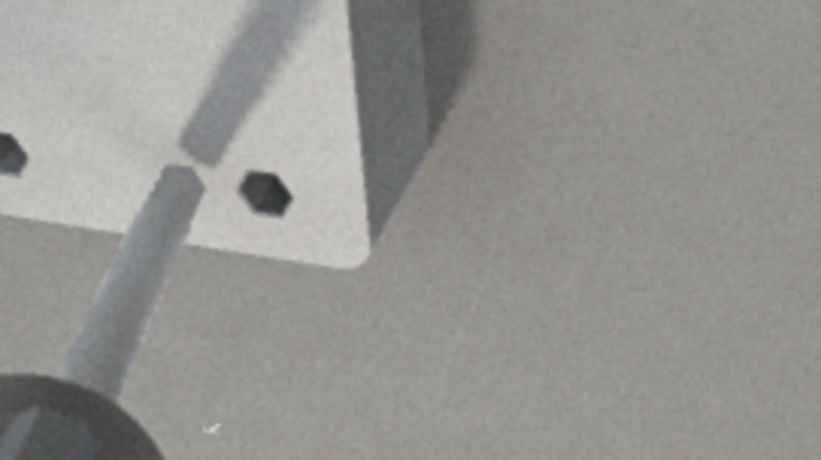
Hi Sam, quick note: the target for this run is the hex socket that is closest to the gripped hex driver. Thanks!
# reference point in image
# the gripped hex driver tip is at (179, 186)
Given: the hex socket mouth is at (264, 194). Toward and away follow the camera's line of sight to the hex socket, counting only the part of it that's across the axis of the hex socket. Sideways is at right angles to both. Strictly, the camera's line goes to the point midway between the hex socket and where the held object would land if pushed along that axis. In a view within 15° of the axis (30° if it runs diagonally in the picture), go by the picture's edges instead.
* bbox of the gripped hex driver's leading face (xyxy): [154, 164, 205, 207]
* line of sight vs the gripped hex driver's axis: 24°
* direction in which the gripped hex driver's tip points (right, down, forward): [0.01, -0.40, 0.92]
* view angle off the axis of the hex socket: 43°
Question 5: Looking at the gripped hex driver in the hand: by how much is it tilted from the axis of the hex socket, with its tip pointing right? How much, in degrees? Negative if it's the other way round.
-5
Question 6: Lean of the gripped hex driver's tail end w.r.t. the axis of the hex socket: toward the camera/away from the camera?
toward
